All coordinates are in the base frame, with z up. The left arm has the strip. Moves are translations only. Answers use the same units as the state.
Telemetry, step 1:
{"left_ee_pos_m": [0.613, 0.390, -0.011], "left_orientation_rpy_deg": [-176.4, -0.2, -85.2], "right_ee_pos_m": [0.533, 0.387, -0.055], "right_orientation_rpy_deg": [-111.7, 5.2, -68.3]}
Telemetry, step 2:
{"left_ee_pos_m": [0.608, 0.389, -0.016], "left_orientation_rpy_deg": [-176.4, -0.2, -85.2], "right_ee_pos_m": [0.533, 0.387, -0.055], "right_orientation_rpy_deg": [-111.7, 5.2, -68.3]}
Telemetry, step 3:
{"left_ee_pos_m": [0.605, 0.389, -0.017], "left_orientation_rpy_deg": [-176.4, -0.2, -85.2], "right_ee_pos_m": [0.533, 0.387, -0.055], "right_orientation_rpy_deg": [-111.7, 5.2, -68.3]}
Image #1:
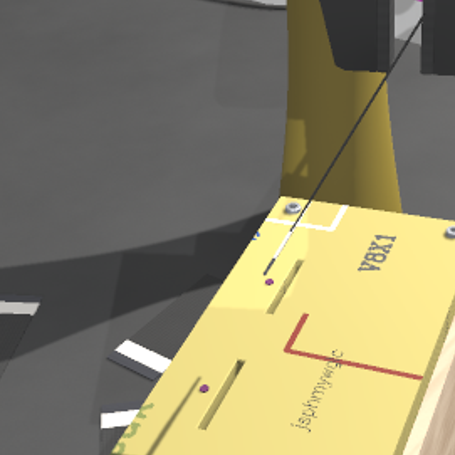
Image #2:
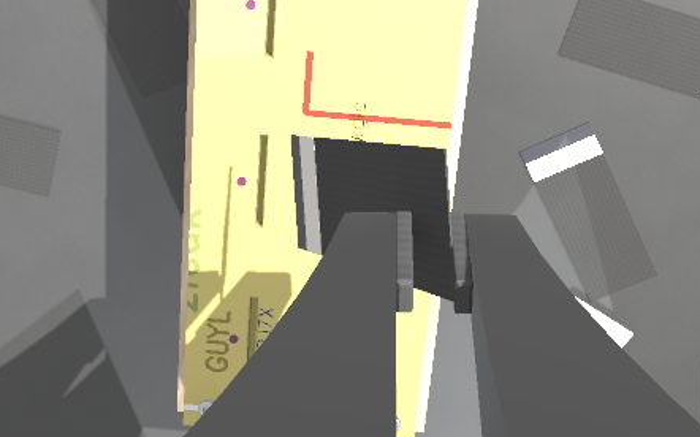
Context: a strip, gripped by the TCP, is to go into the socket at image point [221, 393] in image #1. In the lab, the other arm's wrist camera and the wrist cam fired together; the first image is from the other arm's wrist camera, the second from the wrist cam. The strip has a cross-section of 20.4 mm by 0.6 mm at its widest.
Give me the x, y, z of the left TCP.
[0.605, 0.389, -0.017]
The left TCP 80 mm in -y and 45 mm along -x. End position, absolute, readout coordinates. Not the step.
[0.560, 0.309, -0.017]
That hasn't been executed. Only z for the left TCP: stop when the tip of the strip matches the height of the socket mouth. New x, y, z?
[0.605, 0.389, -0.045]
